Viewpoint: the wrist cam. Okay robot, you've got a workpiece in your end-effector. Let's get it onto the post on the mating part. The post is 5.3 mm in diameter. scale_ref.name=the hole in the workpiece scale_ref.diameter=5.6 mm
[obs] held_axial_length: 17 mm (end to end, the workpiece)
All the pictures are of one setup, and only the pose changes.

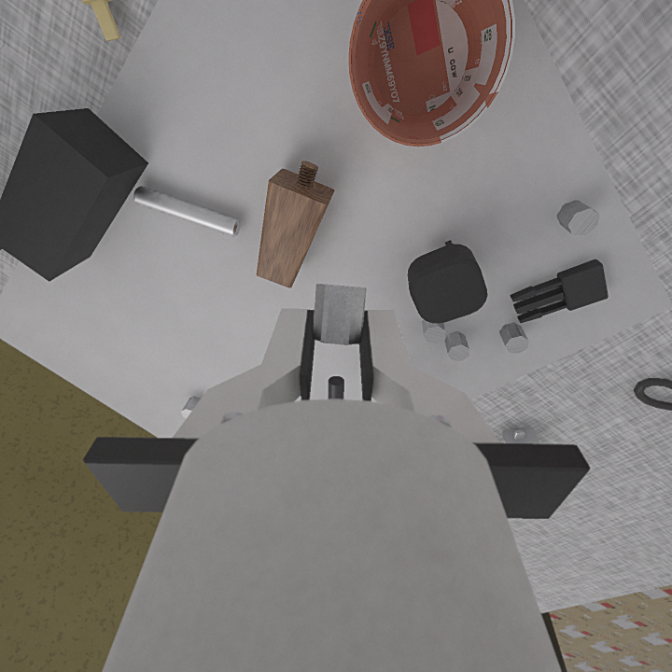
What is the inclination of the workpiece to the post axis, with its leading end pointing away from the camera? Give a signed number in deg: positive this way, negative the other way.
-21
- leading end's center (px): (336, 340)
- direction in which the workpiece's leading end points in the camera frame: [-0.09, 0.99, 0.14]

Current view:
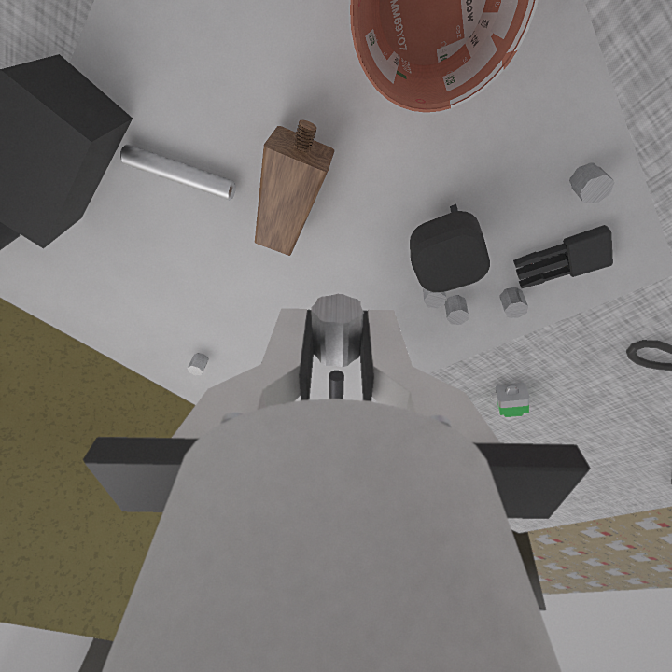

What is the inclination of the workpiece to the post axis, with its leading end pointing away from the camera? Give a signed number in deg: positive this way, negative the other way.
0
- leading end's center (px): (336, 351)
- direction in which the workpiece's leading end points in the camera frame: [-0.01, 0.78, 0.62]

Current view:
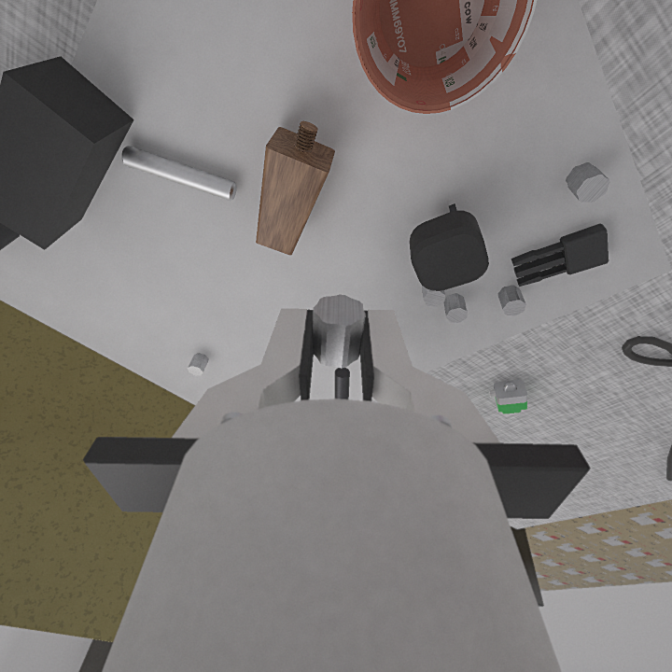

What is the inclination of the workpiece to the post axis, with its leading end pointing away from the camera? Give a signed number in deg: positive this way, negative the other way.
+2
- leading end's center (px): (336, 351)
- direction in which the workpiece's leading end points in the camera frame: [-0.06, 0.76, 0.64]
